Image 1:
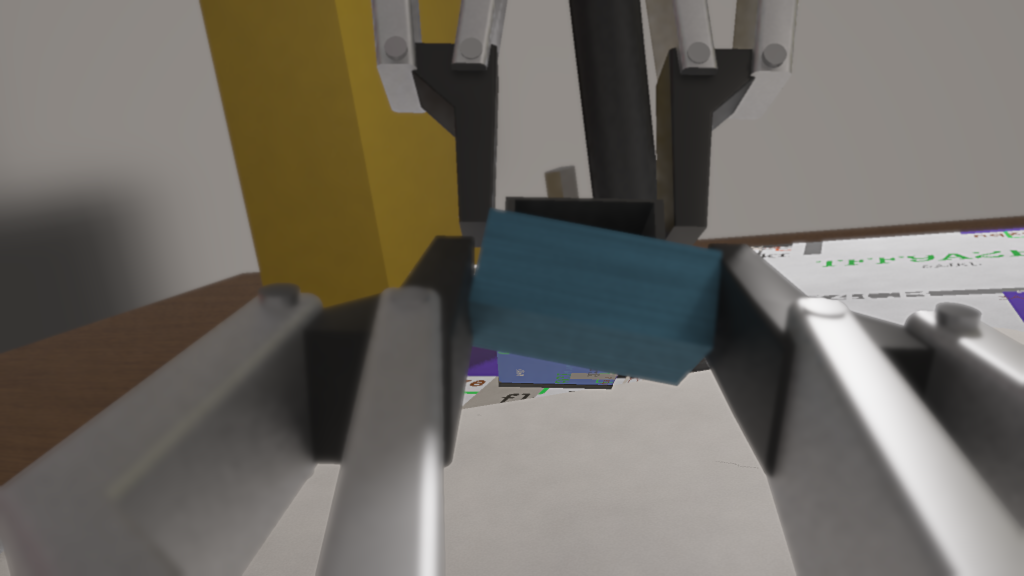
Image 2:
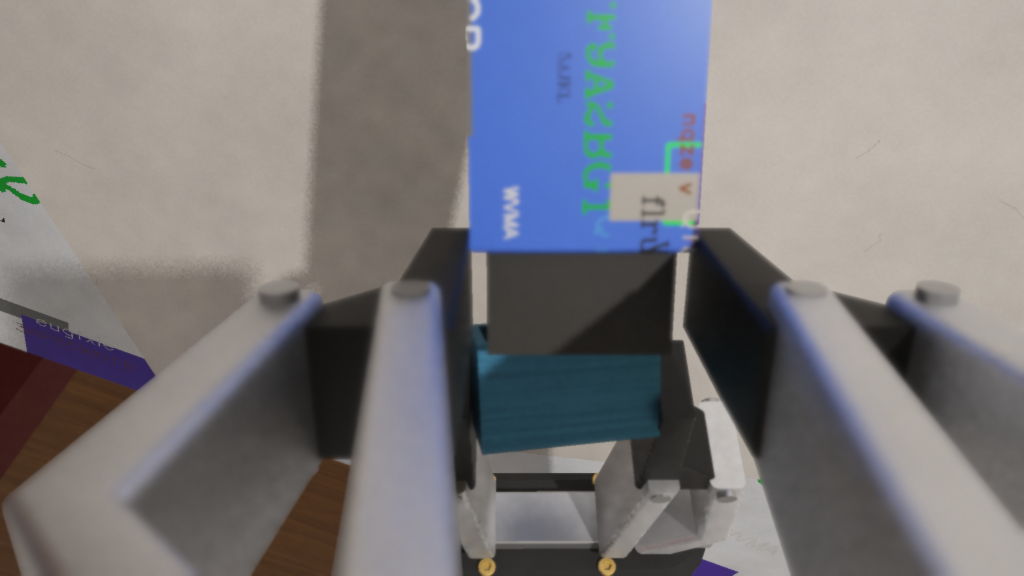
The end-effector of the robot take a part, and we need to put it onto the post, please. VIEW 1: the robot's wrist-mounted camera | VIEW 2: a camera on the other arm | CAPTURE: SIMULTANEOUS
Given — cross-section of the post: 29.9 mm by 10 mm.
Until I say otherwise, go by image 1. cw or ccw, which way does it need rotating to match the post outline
ccw
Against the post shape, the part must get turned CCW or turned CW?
CCW
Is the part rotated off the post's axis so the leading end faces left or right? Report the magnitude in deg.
Left, 2°
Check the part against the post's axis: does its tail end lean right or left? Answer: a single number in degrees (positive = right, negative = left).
+2
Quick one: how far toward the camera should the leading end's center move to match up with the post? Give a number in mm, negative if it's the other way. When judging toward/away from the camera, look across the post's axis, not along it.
-21
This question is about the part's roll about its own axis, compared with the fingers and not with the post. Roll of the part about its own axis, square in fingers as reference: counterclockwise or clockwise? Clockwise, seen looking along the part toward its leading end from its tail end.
Clockwise
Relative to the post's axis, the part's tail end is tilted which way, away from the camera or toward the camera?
Away
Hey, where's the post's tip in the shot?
(584, 221)
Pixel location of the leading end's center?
(580, 324)
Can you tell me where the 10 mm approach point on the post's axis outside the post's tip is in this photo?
(589, 197)
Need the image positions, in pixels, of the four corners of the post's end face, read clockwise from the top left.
(505, 196), (663, 199), (666, 248), (503, 244)
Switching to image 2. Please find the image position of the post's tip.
(576, 345)
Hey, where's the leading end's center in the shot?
(561, 327)
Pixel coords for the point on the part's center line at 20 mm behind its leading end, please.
(563, 422)
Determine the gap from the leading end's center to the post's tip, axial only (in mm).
3 mm
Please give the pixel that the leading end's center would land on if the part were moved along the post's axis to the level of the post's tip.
(561, 311)
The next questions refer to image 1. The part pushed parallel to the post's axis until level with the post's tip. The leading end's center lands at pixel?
(578, 329)
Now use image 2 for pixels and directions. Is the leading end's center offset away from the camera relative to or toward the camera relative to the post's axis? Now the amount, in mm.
Away, 21 mm
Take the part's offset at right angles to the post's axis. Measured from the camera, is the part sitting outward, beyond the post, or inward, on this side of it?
Outward
